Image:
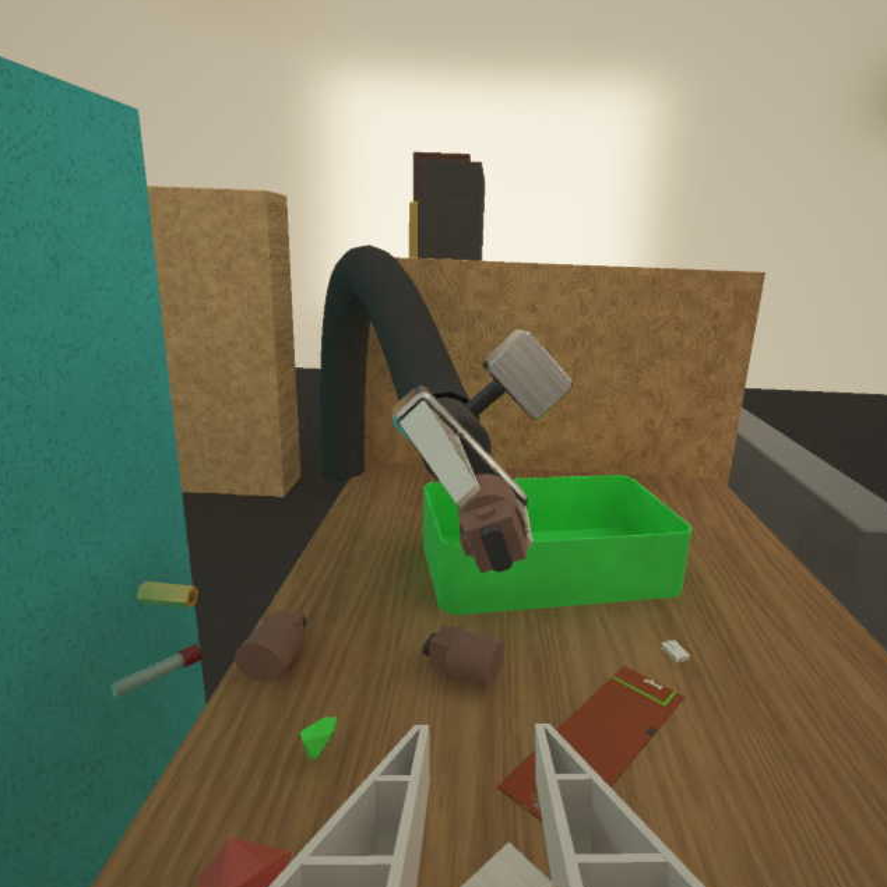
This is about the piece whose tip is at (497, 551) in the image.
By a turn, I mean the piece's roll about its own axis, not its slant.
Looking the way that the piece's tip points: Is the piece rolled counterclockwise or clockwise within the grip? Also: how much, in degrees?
counterclockwise, 23°

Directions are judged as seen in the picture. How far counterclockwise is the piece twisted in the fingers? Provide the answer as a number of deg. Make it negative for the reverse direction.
-23

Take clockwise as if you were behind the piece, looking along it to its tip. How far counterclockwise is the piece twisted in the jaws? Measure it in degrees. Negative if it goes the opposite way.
+23
